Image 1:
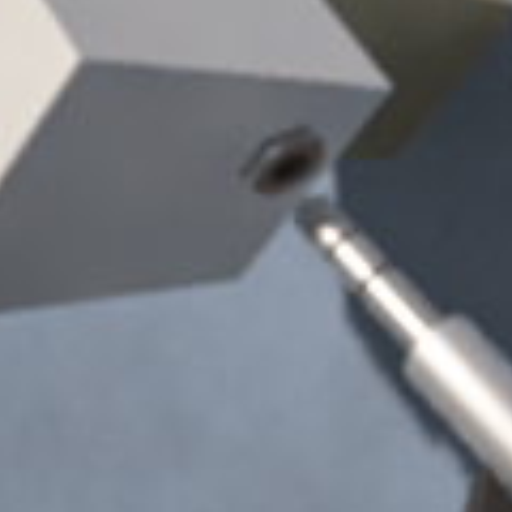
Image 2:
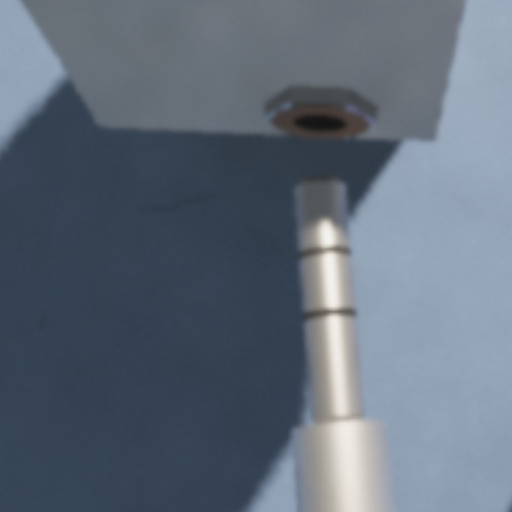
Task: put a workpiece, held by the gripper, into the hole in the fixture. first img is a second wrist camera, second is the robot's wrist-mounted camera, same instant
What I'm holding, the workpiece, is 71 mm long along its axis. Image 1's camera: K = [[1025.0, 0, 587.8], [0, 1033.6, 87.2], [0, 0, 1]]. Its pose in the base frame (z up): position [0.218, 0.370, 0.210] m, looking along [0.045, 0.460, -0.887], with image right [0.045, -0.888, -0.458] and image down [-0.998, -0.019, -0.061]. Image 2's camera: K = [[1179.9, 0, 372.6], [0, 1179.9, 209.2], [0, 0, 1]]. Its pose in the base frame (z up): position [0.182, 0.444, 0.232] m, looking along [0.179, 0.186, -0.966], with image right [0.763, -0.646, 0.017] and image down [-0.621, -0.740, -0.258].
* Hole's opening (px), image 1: (289, 167)
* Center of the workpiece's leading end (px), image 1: (307, 206)
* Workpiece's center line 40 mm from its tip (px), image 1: (483, 396)
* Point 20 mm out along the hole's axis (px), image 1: (359, 265)
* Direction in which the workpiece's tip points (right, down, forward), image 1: [-0.71, -0.59, 0.39]
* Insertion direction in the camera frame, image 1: [-0.62, -0.69, 0.37]
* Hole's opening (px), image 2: (320, 123)
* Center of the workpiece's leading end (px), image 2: (319, 180)
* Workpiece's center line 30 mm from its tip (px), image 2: (338, 425)
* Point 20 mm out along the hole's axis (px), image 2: (312, 276)
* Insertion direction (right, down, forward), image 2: [0.04, -0.97, 0.26]
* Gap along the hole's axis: 0.84 cm
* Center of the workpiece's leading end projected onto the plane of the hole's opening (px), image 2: (322, 116)
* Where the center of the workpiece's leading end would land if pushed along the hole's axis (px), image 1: (278, 166)
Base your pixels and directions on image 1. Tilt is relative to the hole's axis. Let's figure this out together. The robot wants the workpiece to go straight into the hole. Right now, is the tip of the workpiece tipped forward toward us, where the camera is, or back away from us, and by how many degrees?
Back away from us, 3.5 degrees.
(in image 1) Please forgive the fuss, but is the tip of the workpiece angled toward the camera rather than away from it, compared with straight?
No
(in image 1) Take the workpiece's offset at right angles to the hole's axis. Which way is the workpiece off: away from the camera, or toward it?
toward
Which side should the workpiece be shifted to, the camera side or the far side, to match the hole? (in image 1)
The far side, 2.4 mm.
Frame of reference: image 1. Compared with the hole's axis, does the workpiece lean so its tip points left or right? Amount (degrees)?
Left, 6.4 deg
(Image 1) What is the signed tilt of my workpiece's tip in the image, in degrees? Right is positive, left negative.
-6.4°
